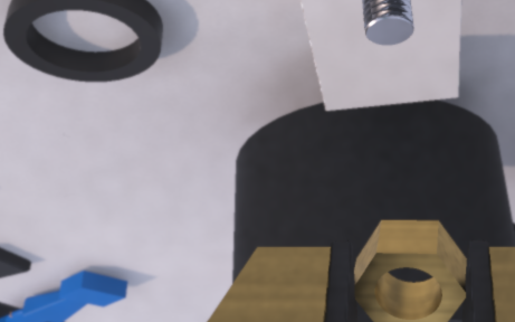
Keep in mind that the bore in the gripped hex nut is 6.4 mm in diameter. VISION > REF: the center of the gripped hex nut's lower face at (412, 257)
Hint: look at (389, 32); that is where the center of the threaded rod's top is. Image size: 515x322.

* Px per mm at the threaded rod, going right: 8.5
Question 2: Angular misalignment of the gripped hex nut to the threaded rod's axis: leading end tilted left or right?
Right
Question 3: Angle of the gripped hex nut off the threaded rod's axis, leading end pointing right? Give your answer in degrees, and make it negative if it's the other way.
7.8
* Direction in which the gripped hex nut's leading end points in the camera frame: [0.07, -0.41, 0.91]
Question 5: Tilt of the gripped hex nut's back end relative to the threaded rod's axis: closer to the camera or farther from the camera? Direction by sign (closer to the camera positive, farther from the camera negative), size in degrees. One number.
30.6
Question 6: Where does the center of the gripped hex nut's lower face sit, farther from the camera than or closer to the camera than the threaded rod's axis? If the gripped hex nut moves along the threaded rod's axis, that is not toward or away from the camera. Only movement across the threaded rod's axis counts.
Farther
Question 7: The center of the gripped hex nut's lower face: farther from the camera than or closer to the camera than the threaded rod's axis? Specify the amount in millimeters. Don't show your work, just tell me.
1.5 mm farther
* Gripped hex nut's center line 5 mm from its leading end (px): (408, 293)
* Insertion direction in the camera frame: [-0.10, -0.81, 0.58]
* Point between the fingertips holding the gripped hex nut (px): (409, 286)
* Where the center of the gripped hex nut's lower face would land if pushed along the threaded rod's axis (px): (389, 39)
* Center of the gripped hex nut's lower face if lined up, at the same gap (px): (412, 252)
